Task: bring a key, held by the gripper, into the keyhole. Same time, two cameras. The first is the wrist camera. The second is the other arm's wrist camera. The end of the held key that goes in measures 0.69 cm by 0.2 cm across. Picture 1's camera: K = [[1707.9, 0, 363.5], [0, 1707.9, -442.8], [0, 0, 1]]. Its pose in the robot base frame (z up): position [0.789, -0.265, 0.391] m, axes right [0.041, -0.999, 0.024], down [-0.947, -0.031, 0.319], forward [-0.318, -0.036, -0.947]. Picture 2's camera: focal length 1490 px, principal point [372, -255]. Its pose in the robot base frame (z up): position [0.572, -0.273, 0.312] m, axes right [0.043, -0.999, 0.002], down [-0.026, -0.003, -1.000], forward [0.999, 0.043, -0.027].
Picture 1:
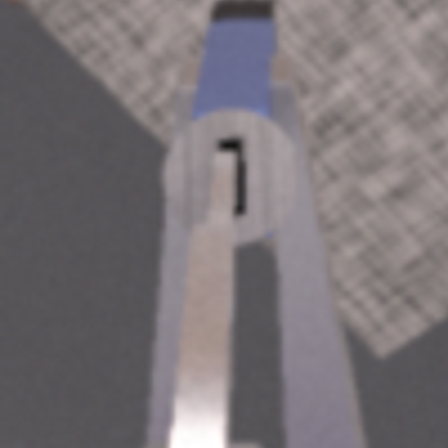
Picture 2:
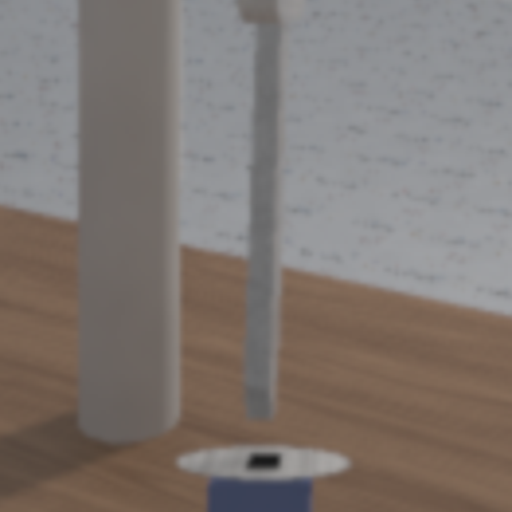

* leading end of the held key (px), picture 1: [225, 162]
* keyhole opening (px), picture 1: [232, 176]
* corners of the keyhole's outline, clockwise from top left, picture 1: [217, 138], [244, 136], [247, 215], [220, 216]
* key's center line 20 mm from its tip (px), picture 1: [216, 284]
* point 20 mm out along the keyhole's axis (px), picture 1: [222, 267]
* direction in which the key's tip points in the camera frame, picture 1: [-0.04, -0.15, 0.99]
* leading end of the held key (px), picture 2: [260, 416]
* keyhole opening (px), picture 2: [264, 462]
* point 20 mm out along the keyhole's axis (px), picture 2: [273, 181]
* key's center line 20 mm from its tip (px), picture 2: [269, 146]
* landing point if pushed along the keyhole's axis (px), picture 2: [259, 456]
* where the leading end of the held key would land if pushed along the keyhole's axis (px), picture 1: [226, 151]
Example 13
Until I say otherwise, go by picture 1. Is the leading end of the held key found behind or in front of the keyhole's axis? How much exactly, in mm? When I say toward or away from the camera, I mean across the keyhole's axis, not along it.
2.4 mm in front
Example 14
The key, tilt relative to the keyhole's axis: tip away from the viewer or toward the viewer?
toward
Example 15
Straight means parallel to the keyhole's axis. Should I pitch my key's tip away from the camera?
Yes.
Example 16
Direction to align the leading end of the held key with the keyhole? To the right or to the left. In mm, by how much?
0.8 mm right
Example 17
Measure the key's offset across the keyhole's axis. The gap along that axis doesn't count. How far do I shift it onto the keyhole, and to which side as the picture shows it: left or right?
0.8 mm to the right
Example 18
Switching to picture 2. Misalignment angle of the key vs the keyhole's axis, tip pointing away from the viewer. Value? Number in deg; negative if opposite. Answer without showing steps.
7.7
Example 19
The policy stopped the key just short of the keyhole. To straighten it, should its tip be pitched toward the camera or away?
Its tip should be pitched toward the camera.
